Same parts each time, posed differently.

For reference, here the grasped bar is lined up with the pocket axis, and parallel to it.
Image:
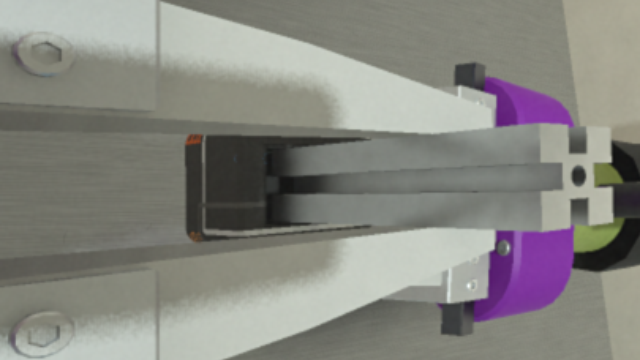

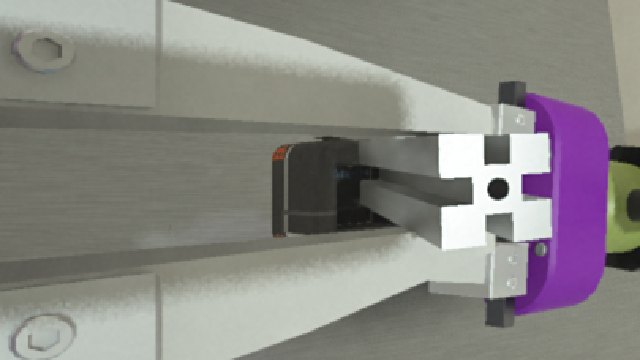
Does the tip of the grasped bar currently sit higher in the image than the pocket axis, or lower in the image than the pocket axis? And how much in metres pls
0.0063 m higher
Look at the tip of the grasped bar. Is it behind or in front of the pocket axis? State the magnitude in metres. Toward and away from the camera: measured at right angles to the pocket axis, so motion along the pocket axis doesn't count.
0.0003 m in front
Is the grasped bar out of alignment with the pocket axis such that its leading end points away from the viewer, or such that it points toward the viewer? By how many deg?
17 degrees away
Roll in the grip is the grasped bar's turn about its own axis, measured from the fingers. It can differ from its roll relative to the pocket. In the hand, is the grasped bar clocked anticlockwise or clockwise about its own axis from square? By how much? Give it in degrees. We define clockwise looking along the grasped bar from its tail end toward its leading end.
1 degree anticlockwise
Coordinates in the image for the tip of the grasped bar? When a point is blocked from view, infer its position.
[393, 170]
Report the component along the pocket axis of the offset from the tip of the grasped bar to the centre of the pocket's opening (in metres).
0.0125

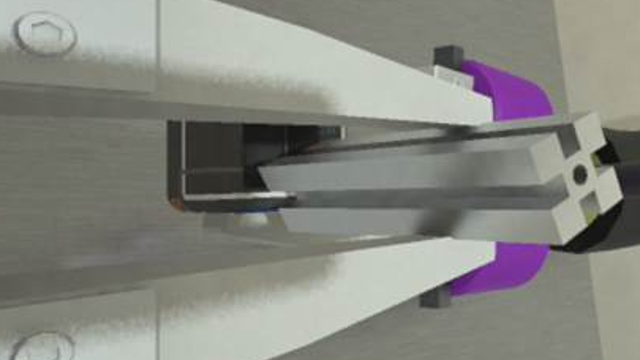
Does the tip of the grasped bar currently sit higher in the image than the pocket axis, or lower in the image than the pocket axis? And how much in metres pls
0.0075 m lower
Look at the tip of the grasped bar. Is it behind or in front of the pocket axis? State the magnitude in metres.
0.0008 m in front
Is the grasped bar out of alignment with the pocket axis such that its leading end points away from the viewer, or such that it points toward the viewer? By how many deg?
0 degrees
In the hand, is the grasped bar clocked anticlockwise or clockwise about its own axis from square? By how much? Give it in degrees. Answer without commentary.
23 degrees anticlockwise
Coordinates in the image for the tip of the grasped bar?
[308, 184]
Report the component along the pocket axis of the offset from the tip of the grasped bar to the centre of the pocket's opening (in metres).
0.0120

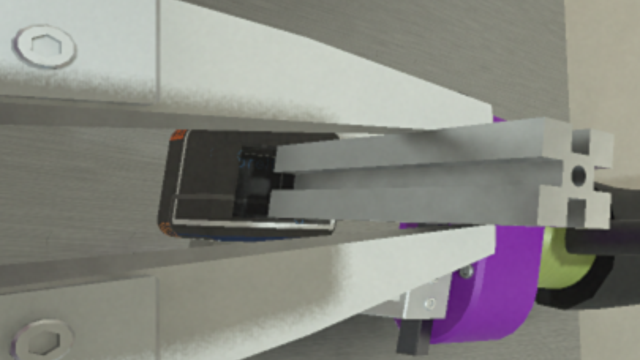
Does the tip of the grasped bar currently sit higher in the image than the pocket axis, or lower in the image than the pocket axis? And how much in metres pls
0.0003 m lower
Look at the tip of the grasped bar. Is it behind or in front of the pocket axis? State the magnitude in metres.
0.0000 m
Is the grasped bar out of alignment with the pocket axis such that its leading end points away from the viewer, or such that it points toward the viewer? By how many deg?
0 degrees
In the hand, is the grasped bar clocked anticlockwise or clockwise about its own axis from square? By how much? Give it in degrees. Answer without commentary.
7 degrees clockwise
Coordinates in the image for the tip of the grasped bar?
[310, 184]
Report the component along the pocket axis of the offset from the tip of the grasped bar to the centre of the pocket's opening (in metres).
0.0153

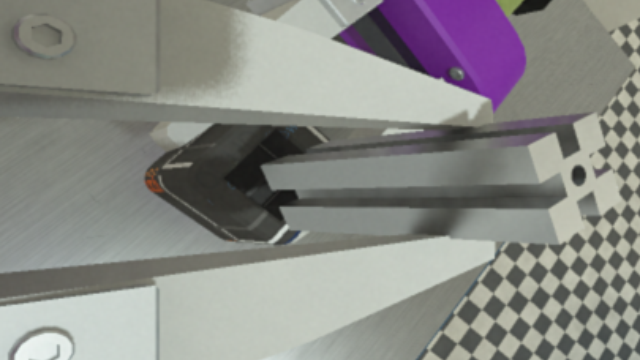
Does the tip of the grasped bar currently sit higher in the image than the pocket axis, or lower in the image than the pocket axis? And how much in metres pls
0.0024 m lower
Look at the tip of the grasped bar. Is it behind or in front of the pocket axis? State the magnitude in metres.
0.0023 m in front
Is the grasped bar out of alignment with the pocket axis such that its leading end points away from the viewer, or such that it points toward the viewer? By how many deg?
0 degrees
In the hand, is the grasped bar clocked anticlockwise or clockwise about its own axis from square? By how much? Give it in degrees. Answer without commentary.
22 degrees anticlockwise
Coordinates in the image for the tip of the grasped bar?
[310, 184]
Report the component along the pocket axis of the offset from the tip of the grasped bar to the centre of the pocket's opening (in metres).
0.0196

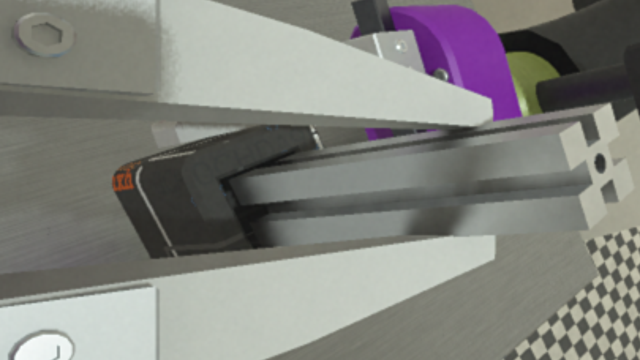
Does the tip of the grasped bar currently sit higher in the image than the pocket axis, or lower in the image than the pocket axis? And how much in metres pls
0.0001 m higher
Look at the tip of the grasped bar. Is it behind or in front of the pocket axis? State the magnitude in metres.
0.0001 m in front
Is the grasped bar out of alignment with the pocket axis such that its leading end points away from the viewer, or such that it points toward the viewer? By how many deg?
0 degrees
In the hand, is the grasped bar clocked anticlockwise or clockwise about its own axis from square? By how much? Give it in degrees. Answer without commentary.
22 degrees anticlockwise
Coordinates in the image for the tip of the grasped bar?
[280, 198]
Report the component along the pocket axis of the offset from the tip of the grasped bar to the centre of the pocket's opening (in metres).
0.0014

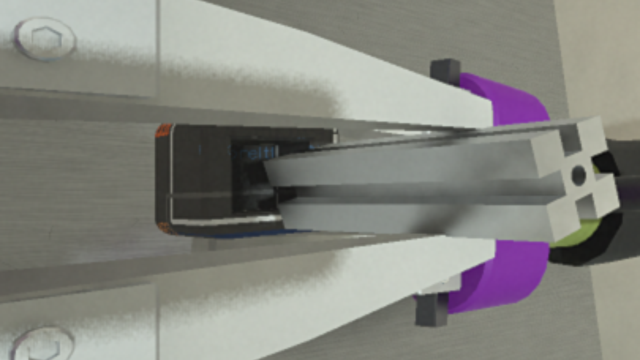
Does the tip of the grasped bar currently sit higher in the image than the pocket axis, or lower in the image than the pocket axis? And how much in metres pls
0.0023 m lower
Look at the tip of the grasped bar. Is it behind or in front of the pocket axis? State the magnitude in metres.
0.0028 m behind
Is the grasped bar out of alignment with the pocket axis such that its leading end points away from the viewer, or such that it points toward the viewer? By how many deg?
0 degrees
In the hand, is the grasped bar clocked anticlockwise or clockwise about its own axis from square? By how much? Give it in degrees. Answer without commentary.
16 degrees anticlockwise
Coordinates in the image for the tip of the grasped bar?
[310, 184]
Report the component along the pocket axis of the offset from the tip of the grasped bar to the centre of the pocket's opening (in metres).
0.0103

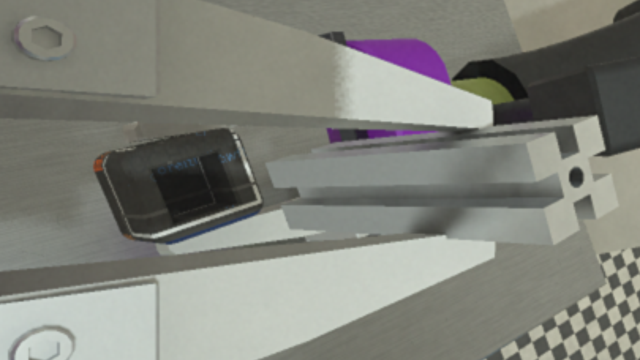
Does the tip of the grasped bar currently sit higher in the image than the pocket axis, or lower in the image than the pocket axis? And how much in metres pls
0.0001 m lower
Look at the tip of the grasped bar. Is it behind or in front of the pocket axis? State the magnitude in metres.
0.0003 m in front
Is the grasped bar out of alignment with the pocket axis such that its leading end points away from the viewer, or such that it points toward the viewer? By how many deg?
0 degrees
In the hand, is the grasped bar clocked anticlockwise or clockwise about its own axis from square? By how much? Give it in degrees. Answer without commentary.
18 degrees anticlockwise
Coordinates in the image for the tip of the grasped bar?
[313, 184]
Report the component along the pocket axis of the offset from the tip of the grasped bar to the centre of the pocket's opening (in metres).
0.0688
